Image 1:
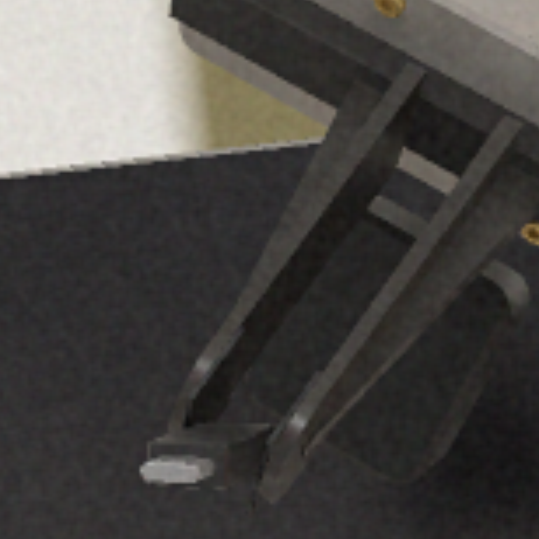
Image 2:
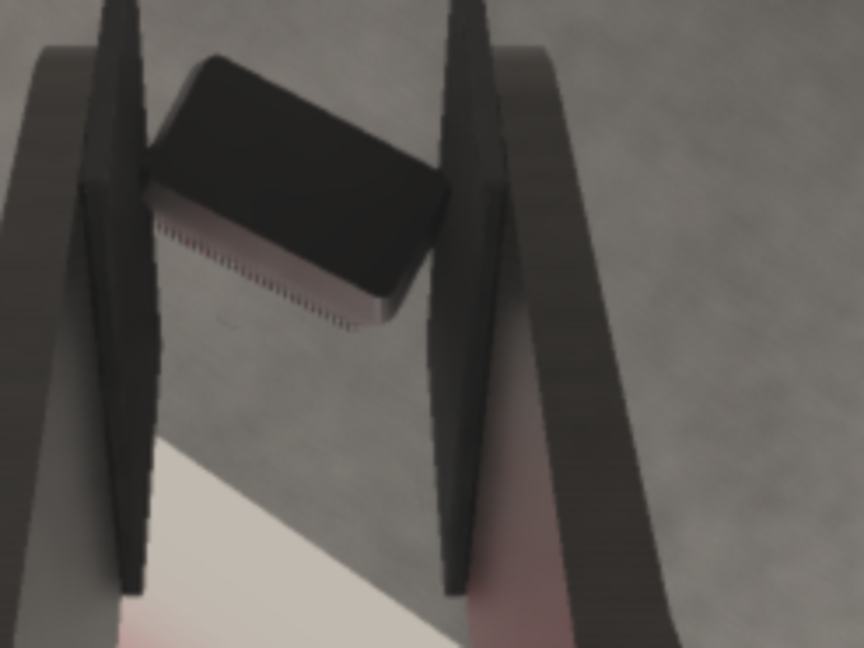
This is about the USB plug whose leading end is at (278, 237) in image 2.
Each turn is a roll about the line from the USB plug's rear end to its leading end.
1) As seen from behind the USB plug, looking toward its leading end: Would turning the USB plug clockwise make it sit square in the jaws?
no

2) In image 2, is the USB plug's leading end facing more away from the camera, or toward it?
away

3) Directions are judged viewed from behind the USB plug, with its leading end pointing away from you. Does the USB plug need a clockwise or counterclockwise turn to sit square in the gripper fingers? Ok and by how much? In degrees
28° counterclockwise

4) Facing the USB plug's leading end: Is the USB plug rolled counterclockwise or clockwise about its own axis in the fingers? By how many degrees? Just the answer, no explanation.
28° counterclockwise
